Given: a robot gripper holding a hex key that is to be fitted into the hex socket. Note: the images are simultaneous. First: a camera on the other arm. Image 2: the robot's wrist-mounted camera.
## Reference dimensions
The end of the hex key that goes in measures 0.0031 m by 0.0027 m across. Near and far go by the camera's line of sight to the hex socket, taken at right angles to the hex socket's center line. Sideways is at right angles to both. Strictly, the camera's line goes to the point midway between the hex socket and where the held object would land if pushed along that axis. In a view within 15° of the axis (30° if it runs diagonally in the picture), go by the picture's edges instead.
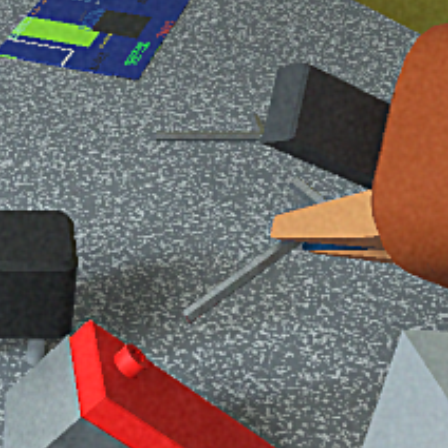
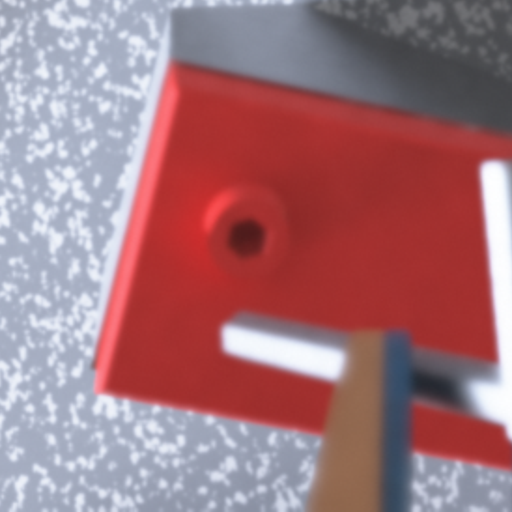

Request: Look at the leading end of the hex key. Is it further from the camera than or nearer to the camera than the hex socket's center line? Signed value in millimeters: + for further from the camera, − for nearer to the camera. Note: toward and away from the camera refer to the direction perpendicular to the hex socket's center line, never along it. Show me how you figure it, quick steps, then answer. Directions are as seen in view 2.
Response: View 2: leading end at (241, 334), hex socket at (248, 238)
View 1: leading end at (185, 318), hex socket at (137, 355)
Let g be the gap along the axis, d the offset away from view 2's camera, and s the offset to the right in view 2
s ≈ -1.2 mm
In view 2 it looks 6.4 mm out along the axis: 0.33 g + 0.94 d + 0.01 s = 6.4
In view 1 it looks 12.0 mm out along the axis: 0.93 g - 0.22 d + 0.29 s = 12.0
Solving: g = 13.7 mm, d = 2.0 mm
Answer: 2.0
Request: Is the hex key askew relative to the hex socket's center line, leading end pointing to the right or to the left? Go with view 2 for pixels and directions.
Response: left
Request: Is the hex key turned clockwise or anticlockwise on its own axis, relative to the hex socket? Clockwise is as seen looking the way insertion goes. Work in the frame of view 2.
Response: anticlockwise
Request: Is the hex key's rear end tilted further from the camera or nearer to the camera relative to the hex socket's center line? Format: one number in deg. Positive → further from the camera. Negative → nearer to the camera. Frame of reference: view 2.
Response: -13
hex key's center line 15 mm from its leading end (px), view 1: (247, 273)
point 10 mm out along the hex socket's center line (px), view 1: (172, 324)
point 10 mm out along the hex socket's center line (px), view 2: (253, 286)
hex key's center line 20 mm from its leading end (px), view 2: (387, 368)
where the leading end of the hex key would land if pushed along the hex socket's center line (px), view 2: (235, 264)
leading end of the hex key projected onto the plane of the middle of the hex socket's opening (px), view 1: (137, 360)
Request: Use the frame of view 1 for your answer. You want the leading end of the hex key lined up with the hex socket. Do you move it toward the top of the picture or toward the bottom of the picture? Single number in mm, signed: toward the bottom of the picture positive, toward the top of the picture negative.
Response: -0.8
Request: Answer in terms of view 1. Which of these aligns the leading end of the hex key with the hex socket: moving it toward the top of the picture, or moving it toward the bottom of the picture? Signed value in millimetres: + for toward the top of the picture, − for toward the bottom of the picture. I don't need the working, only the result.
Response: 0.8
